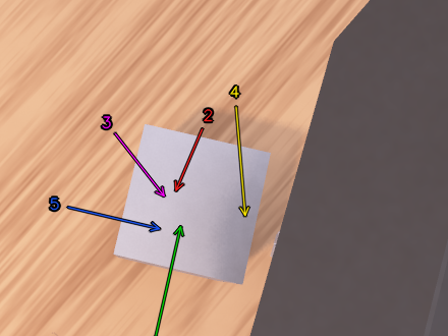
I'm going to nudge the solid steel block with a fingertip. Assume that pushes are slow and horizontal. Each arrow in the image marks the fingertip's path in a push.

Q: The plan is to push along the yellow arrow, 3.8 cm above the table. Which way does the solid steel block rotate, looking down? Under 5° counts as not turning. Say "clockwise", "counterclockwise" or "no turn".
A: clockwise
